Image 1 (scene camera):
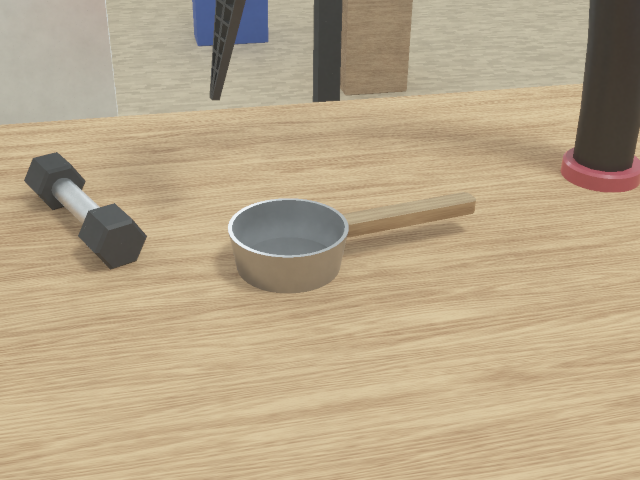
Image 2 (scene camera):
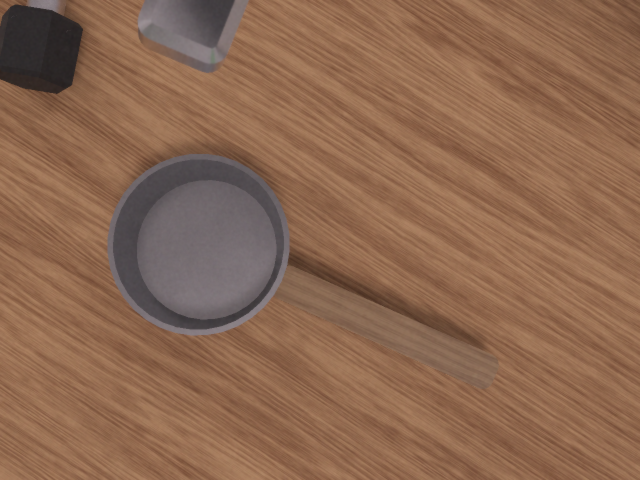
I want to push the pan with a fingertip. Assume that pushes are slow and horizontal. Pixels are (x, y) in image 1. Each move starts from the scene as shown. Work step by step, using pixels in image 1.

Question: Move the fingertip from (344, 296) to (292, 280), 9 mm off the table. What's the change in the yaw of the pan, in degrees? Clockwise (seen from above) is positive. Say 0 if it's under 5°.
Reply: Center of mass: (302, 247)
Looking along the push, its line passes 46 mm left of the center of mass.
Pushing on the left turns it clockwise.
Answer: 22

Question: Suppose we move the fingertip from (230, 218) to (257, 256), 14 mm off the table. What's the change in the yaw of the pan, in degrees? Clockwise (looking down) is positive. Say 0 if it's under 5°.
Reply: Center of mass: (302, 247)
Looking along the push, its line passes 44 mm right of the center of mass.
Pushing on the right turns it counterclockwise.
Answer: -35

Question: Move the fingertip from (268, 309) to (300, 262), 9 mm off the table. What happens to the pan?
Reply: Center of mass: (302, 247)
Looking along the push, its line passes 2 mm right of the center of mass.
That leaves almost no lever to turn it.
Answer: It slides along with almost no turn.

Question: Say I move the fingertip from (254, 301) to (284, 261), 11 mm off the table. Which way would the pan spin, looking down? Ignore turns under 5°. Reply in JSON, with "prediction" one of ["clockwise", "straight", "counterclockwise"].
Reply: Center of mass: (302, 247)
Looking along the push, its line passes 11 mm left of the center of mass.
Pushing on the left turns it clockwise.
Answer: {"prediction": "clockwise"}

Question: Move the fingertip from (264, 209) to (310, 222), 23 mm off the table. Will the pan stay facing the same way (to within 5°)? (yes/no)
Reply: Center of mass: (302, 247)
Looking along the push, its line passes 36 mm left of the center of mass.
Pushing on the left turns it clockwise.
Answer: no

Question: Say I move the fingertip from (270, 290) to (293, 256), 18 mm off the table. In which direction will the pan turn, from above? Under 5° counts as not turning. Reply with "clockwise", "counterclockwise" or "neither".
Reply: Center of mass: (302, 247)
Looking along the push, its line passes 1 mm left of the center of mass.
That leaves almost no lever to turn it.
Answer: neither
